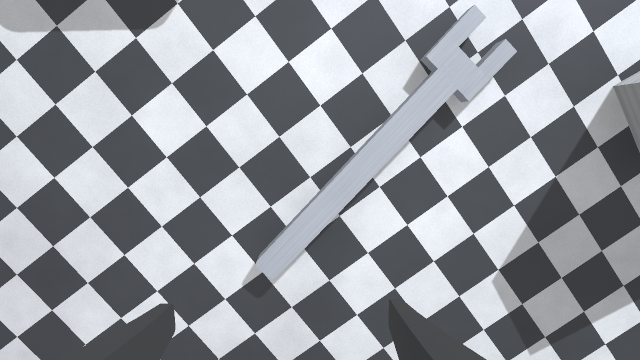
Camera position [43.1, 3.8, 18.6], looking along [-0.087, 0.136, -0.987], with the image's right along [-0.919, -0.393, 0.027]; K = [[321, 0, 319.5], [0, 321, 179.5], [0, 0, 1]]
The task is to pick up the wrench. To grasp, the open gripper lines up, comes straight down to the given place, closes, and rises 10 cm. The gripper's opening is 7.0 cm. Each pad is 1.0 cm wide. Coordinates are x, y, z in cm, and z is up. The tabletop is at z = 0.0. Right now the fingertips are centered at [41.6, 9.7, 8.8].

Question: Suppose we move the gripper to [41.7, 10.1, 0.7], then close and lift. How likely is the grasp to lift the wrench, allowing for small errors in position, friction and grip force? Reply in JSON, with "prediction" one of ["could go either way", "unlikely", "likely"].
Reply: {"prediction": "could go either way"}

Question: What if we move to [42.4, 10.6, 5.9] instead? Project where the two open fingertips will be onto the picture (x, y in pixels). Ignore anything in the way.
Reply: [178, 287] and [346, 284]

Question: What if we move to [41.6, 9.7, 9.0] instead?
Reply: [172, 319] and [390, 315]

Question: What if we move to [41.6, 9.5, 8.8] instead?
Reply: [176, 311] and [391, 306]
